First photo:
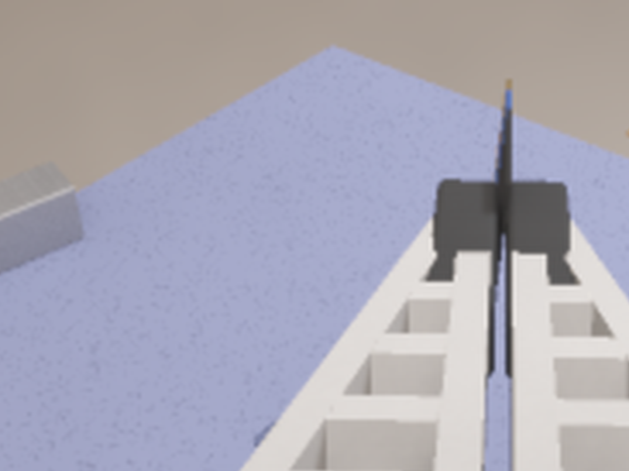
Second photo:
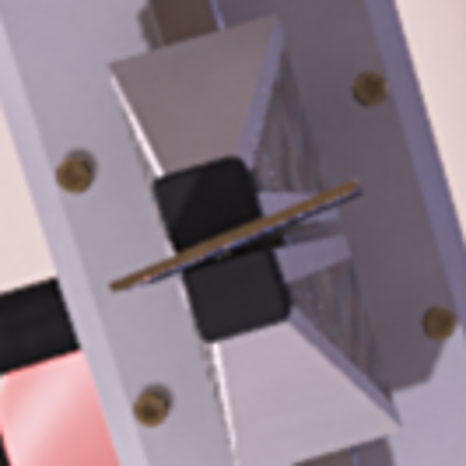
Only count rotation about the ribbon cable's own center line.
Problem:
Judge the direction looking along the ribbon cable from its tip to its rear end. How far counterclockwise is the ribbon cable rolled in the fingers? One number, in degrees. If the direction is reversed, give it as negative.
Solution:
6
